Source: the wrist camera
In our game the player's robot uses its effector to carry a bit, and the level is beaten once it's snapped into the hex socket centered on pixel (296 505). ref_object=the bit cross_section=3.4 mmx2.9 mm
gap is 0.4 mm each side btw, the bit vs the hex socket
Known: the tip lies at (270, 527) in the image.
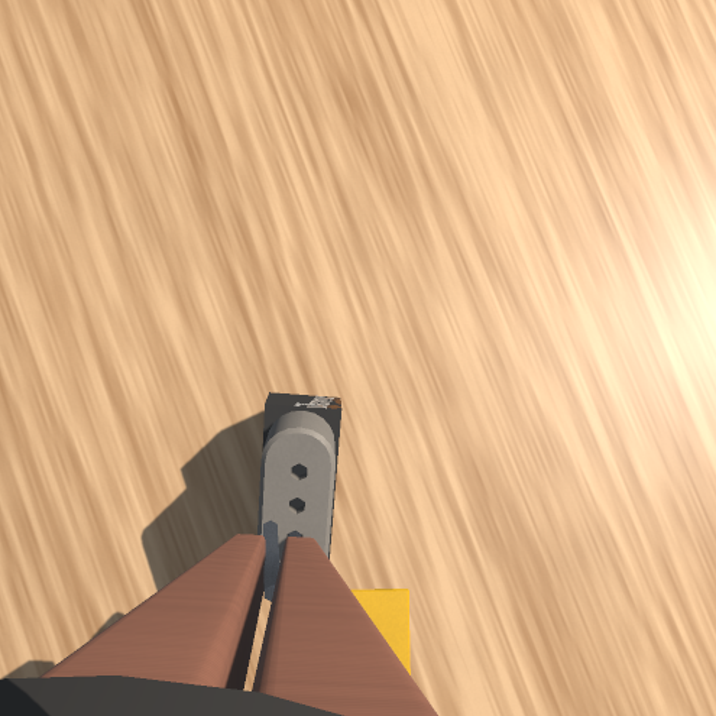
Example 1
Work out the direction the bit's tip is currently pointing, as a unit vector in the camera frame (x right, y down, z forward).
[-0.12, -0.29, 0.95]

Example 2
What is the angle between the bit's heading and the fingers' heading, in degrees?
6.1 degrees

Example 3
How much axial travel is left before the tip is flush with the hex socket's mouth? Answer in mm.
14 mm

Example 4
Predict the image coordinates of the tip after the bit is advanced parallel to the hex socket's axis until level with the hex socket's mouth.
(274, 504)

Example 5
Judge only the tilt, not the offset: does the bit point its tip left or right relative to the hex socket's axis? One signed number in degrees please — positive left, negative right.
4.9

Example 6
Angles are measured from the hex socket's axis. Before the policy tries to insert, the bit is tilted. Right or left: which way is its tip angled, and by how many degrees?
Left, 4.9 degrees

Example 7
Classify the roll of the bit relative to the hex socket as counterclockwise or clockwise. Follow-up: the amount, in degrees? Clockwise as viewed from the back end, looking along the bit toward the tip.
Counterclockwise, 1.3 degrees

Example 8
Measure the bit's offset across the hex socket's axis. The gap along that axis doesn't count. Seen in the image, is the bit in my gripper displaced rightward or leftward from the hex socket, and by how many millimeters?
Leftward, 5 mm

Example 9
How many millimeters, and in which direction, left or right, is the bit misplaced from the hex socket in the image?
5 mm, left
